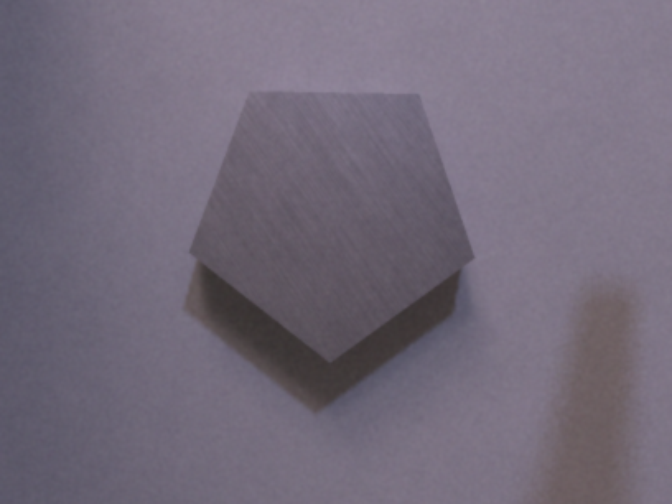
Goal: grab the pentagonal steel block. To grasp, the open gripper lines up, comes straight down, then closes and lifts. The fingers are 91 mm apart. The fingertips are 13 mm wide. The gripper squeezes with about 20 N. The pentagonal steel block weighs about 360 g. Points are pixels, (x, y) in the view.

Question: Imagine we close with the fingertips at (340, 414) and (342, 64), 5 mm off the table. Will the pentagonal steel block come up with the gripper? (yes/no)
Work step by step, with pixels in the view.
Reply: Way in: clear.
The fingers overlap it by 9 mm from their tips.
Width at the pads: 66 mm
Once gripped, the pads press on it head-on.
Weight: about 360 g
Center of mass: (331, 211), 4 mm horizontally from the middle of where it's gripped
The pads can hold that.
Answer: yes
